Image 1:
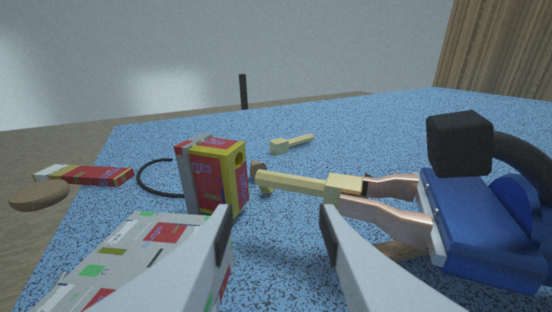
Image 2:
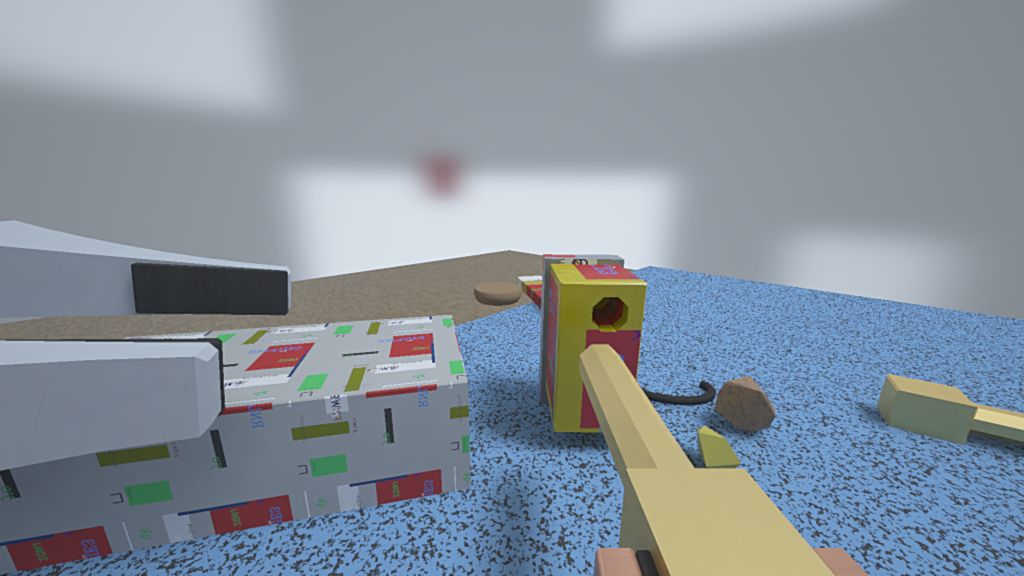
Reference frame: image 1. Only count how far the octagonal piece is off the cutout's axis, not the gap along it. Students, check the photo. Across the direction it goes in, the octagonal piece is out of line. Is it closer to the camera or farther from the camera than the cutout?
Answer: Closer
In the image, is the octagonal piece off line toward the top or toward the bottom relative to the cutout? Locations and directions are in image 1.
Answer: Toward the bottom
